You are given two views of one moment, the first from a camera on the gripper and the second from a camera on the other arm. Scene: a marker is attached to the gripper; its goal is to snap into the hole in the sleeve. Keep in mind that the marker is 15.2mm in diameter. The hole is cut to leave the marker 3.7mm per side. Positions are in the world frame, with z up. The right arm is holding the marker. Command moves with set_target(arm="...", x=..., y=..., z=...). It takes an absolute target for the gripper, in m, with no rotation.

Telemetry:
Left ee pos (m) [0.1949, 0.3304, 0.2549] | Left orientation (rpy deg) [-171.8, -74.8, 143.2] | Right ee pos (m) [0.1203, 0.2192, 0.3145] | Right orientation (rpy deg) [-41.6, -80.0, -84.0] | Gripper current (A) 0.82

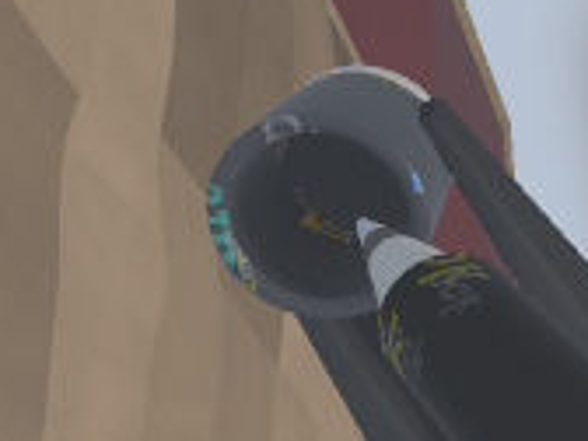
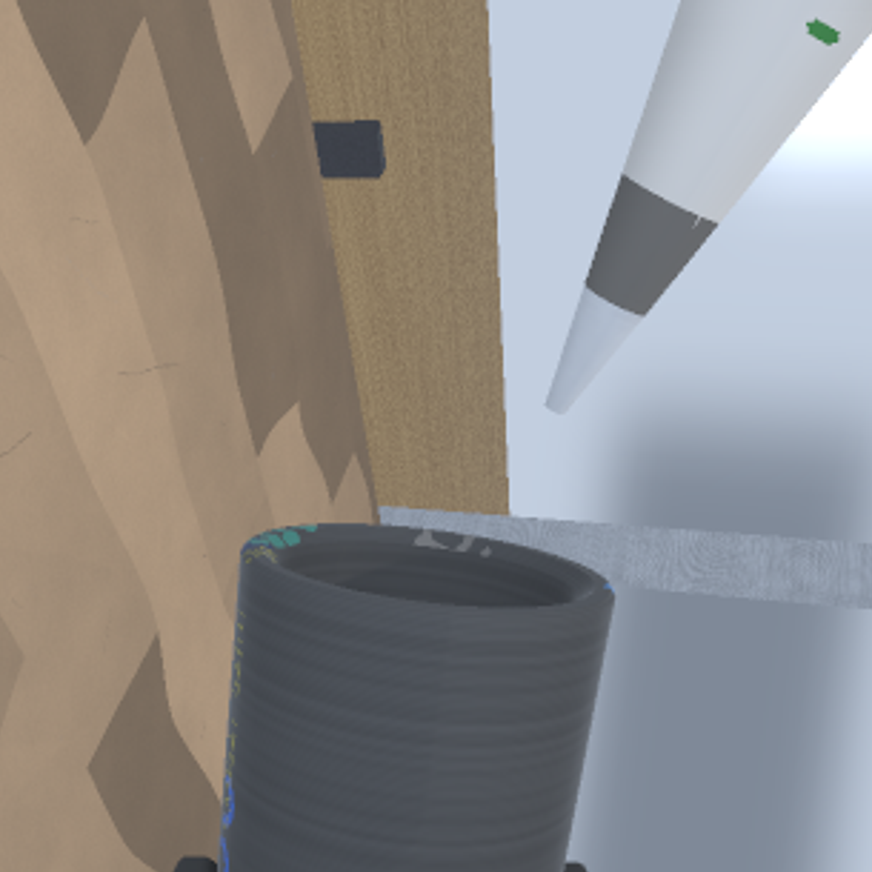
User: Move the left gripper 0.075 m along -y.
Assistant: set_target(arm="left", x=0.1949, y=0.2554, z=0.2549)
